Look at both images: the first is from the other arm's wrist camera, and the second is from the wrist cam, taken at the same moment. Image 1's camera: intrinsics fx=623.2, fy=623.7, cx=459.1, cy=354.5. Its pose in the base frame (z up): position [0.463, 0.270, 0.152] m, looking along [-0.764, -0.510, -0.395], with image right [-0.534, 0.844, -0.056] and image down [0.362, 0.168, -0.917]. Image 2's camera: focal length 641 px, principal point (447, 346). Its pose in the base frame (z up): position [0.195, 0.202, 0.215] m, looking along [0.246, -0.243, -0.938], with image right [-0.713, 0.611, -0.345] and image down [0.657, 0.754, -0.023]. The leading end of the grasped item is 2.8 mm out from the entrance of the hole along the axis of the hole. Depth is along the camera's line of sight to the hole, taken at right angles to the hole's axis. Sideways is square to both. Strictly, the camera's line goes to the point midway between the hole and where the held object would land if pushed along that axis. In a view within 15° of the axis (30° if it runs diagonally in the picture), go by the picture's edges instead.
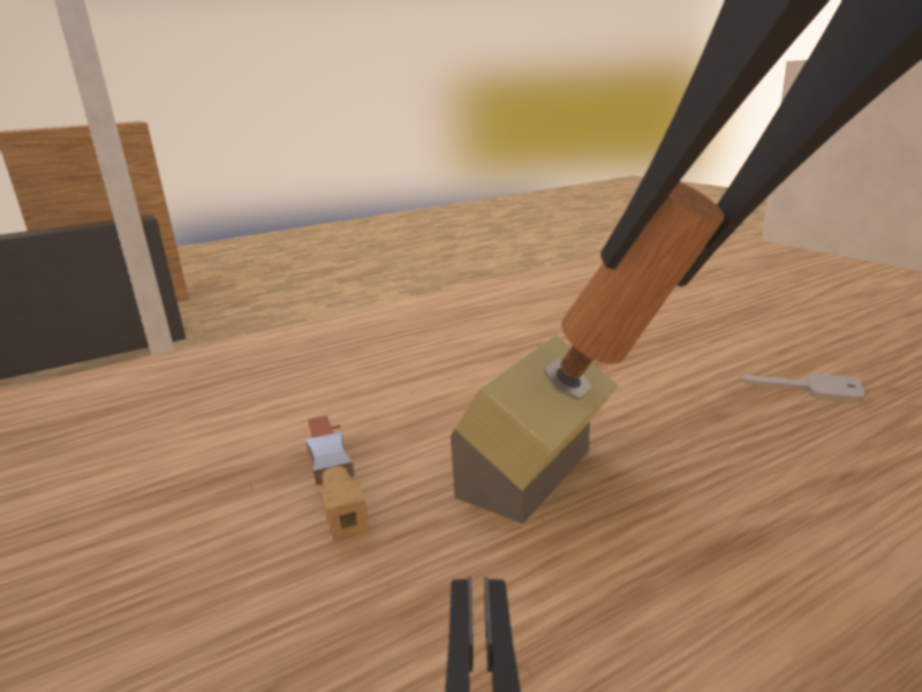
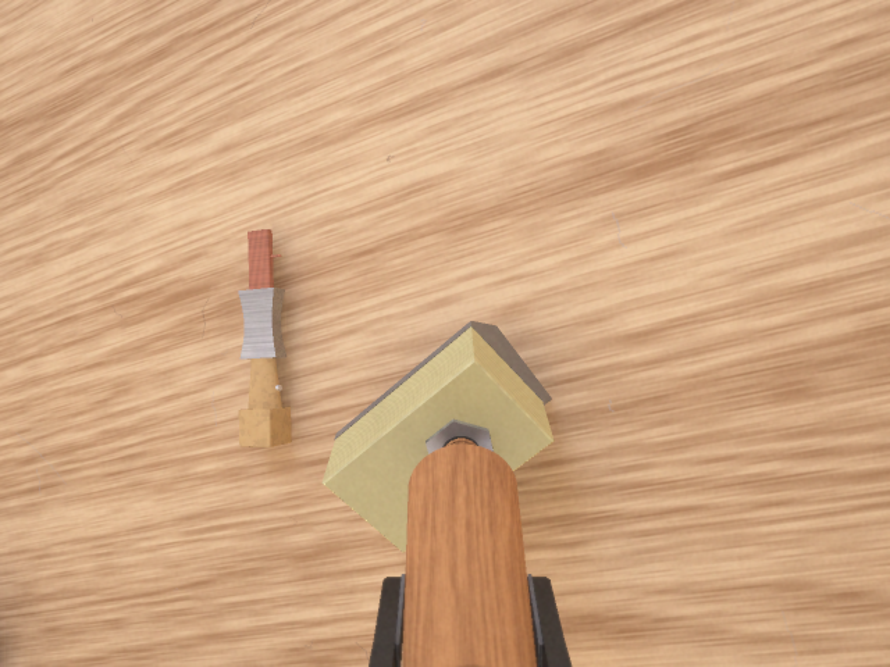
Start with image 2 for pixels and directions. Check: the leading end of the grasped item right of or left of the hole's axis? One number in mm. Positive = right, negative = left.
0
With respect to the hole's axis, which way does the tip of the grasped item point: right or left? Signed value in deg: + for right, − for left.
0
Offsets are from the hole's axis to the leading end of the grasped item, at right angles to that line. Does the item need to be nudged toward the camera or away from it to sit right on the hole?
Away from it
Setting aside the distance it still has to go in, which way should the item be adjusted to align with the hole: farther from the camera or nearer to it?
Farther
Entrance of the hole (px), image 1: (568, 377)
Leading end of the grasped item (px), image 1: (570, 369)
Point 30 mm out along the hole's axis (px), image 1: (608, 322)
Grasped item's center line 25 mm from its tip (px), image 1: (603, 323)
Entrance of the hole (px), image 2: (460, 453)
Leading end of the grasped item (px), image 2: (461, 453)
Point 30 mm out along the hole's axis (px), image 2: (463, 521)
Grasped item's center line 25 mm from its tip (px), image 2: (463, 509)
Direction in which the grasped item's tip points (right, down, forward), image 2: [0.00, -0.38, 0.92]
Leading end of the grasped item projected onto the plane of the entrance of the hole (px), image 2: (461, 447)
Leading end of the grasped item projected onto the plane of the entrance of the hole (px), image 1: (567, 374)
